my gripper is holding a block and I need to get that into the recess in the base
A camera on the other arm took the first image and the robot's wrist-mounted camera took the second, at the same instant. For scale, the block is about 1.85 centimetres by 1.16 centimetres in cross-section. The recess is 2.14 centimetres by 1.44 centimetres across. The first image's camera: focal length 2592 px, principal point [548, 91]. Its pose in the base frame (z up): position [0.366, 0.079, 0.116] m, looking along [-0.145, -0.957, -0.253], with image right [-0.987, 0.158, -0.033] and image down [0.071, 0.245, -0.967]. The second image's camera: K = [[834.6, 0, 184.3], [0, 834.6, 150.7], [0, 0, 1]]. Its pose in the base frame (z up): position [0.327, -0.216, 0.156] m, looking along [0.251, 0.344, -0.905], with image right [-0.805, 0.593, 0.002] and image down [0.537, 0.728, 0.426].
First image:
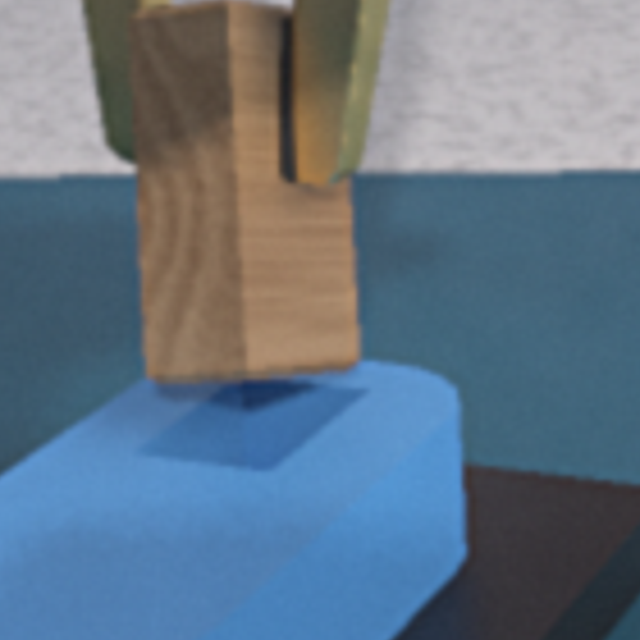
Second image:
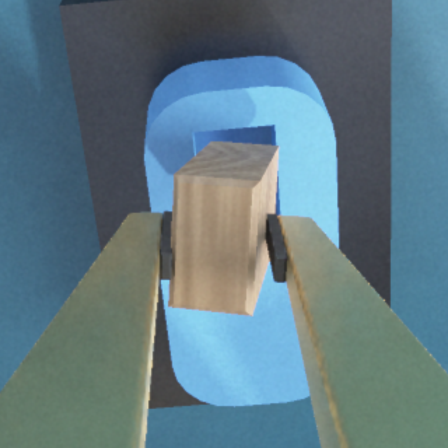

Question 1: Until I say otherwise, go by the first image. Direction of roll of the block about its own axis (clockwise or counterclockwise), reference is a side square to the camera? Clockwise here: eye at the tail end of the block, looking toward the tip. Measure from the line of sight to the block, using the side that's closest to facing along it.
clockwise
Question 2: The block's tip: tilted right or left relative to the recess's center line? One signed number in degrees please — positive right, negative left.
-1
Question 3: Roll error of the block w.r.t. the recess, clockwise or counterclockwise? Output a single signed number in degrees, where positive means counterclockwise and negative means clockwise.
-7
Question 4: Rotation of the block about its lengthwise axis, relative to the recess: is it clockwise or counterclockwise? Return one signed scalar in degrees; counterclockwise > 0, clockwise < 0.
-7
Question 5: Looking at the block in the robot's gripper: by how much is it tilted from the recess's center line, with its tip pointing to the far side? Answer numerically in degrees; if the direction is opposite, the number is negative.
-20
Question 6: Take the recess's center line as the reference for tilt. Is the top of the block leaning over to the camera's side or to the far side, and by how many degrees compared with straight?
To the far side, 20 degrees.
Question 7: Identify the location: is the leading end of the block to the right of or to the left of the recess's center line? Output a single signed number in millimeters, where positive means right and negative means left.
0.4
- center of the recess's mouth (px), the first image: [254, 421]
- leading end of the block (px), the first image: [255, 378]
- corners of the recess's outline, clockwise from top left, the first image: [131, 454], [239, 374], [370, 389], [269, 472]
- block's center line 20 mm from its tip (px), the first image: [244, 168]
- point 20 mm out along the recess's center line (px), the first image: [241, 221]
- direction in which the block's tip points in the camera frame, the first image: [0.06, 0.99, -0.09]
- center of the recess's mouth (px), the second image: [238, 183]
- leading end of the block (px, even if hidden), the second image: [242, 195]
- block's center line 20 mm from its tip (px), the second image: [227, 221]
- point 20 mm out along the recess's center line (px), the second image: [245, 241]
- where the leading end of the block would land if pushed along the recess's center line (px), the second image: [241, 183]
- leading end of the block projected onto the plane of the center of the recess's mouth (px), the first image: [258, 422]
